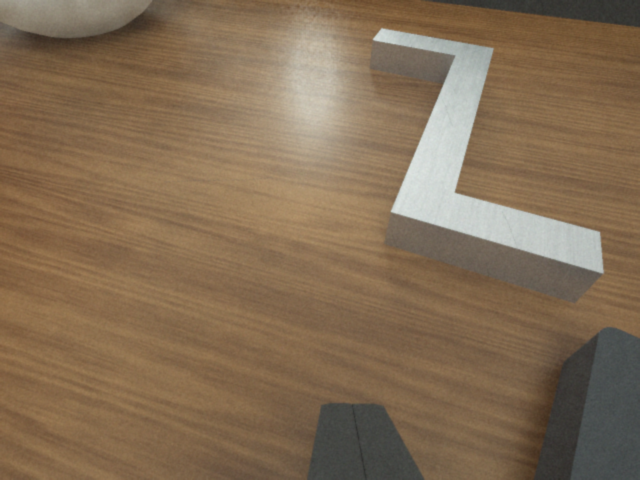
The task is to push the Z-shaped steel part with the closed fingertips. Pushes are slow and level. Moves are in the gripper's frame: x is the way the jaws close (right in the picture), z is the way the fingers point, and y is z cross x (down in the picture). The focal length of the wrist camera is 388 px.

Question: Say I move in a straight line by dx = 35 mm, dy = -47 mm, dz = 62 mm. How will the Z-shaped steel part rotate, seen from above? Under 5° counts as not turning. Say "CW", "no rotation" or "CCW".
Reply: no rotation

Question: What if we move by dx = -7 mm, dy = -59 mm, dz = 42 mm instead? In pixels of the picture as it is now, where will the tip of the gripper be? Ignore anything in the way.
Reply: (324, 172)

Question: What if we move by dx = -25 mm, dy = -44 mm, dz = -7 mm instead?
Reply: (244, 249)
